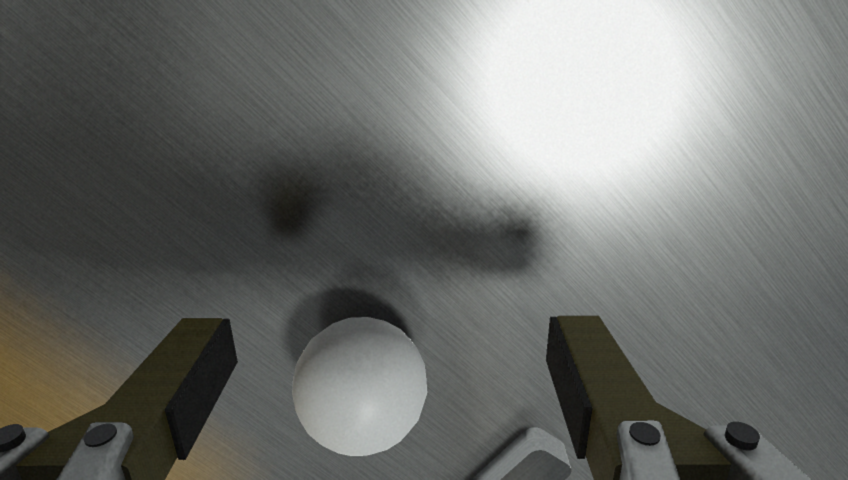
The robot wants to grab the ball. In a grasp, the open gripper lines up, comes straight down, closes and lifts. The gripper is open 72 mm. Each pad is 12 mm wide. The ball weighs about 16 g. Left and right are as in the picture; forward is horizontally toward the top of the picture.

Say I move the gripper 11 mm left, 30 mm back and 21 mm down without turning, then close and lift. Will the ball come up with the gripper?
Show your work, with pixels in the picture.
Open fingertips: (234, 385) and (484, 383)
Their height above the table: 15 mm
Way in: clear.
The fingers overlap it by 22 mm from their tips.
Width at the pads: 36 mm
Once gripped, the pads press on it head-on.
Weight: about 16 g
Center of mass: (360, 384), 3 mm horizontally from the middle of where it's gripped
The pads can hold that.
Answer: Yes
